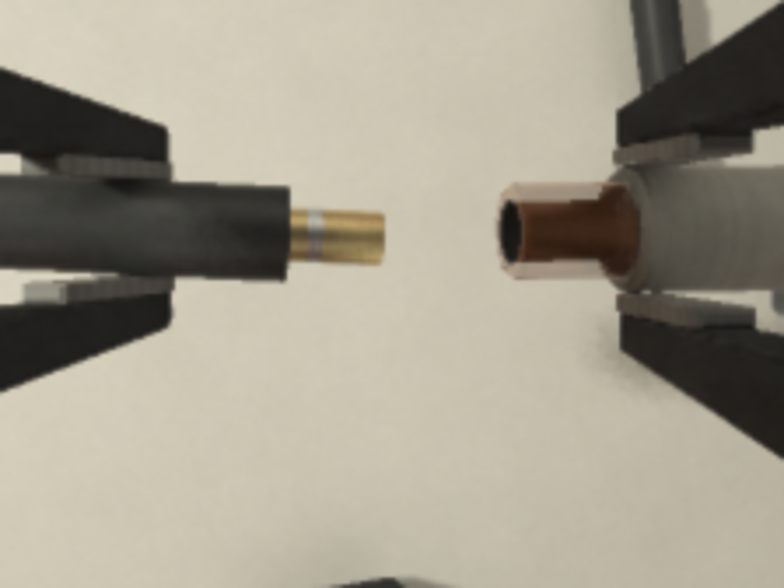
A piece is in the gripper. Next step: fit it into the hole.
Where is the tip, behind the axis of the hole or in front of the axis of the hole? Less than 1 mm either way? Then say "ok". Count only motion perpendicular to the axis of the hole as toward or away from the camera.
behind
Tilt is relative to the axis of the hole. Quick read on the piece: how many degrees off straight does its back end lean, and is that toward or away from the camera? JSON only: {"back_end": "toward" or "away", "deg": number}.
{"back_end": "away", "deg": 4.7}
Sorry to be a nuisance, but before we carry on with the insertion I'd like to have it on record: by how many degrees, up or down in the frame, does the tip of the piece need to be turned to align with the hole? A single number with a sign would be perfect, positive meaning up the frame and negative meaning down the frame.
+3.4°
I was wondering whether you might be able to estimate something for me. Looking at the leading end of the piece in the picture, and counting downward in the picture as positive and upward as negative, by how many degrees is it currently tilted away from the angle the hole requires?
+3.4°
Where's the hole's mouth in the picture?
(510, 231)
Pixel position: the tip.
(381, 238)
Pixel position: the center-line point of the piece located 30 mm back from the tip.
(82, 225)
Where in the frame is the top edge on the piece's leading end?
(382, 211)
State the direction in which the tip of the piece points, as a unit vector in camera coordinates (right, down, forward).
[1.00, 0.05, -0.02]
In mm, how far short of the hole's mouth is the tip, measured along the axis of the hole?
11.0 mm
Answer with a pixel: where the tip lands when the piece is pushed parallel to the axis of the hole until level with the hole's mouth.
(488, 237)
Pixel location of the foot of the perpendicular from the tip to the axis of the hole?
(396, 233)
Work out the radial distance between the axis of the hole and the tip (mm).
6.3 mm
